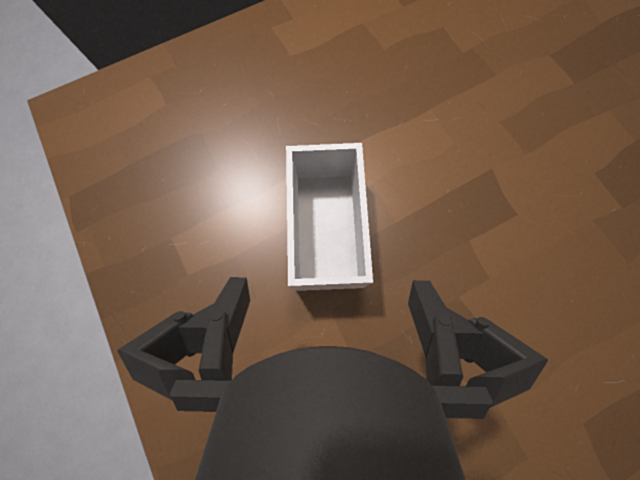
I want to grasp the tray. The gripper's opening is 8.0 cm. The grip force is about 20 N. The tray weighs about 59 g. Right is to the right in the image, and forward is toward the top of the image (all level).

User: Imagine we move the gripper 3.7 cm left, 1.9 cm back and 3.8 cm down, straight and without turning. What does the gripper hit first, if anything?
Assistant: Nothing

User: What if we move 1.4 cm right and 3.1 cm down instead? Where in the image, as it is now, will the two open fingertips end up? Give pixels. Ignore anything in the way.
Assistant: (284, 293) and (418, 295)

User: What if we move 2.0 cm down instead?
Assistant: (257, 292) and (400, 294)

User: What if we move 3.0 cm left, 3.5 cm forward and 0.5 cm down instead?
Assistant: (199, 224) and (347, 226)

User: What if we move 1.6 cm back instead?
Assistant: (246, 323) and (412, 326)
